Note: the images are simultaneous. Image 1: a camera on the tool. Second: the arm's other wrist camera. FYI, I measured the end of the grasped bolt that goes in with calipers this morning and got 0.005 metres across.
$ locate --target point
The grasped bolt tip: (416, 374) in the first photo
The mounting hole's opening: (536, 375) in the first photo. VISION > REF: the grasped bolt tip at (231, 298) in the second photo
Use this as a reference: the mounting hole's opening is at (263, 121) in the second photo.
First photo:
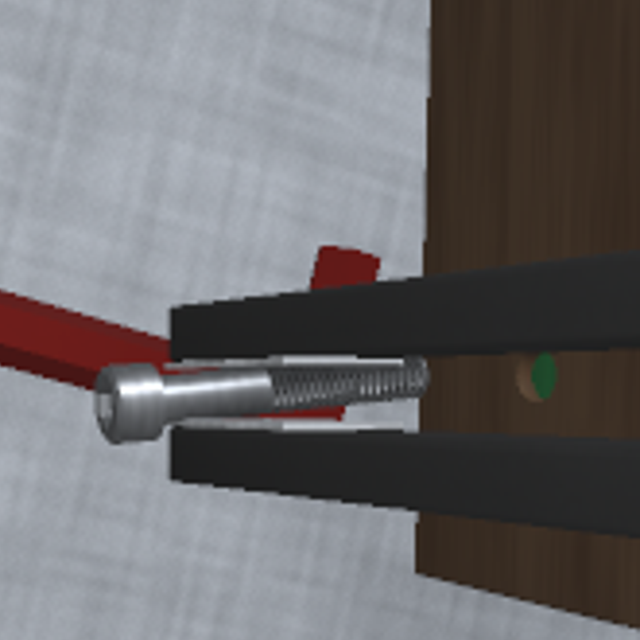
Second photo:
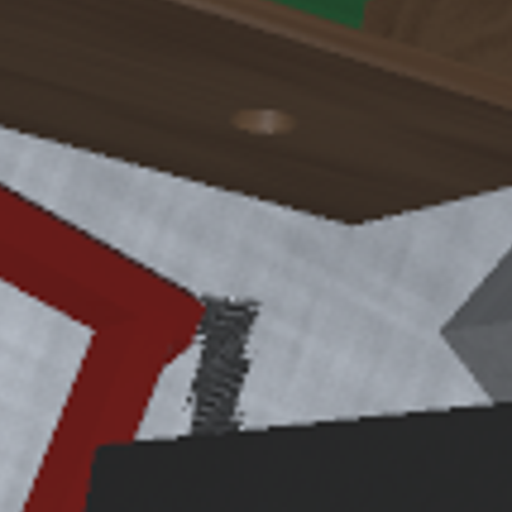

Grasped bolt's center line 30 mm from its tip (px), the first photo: (133, 403)
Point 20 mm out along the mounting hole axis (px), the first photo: (372, 374)
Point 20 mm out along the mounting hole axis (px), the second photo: (225, 367)
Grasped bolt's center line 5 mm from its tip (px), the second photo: (221, 361)
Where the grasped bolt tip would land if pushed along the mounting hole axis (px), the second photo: (258, 122)
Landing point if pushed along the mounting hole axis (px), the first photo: (531, 374)
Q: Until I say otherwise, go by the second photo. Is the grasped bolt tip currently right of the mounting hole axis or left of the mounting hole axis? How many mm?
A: 0 mm
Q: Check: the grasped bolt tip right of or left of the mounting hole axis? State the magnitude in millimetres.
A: 0 mm
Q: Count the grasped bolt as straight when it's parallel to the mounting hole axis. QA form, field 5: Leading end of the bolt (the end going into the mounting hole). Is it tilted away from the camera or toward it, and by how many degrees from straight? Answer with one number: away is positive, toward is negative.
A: -10°
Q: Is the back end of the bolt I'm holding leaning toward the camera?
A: No.
